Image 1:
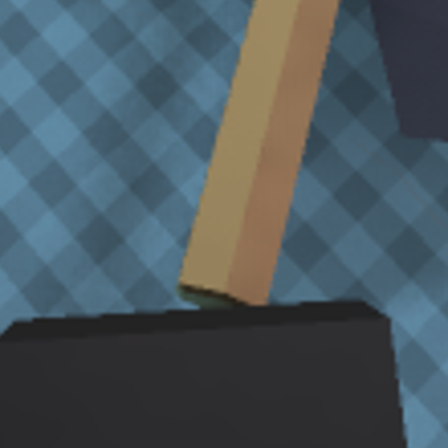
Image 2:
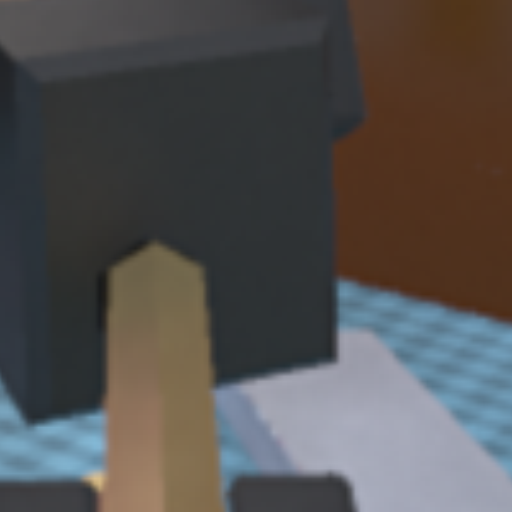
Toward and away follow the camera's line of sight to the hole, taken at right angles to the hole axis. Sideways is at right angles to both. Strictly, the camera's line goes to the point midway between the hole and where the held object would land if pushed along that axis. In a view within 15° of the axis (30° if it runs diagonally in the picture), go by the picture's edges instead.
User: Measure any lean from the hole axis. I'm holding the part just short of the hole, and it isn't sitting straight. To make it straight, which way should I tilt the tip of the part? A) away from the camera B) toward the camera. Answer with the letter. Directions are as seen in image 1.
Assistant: A
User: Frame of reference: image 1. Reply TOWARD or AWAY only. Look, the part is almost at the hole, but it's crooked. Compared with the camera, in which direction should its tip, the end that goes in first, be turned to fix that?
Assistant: AWAY
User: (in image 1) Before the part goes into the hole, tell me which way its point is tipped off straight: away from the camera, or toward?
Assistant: Toward
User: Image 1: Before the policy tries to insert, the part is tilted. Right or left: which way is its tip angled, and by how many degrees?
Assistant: Left, 20 degrees
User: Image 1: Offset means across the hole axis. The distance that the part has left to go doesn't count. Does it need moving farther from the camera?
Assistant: Yes.
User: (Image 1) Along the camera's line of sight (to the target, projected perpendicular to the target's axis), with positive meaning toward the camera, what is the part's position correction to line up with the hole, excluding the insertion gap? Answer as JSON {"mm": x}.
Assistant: {"mm": -2}
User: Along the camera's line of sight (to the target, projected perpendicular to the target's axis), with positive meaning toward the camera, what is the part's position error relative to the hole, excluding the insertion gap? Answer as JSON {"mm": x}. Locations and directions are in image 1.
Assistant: {"mm": 2}
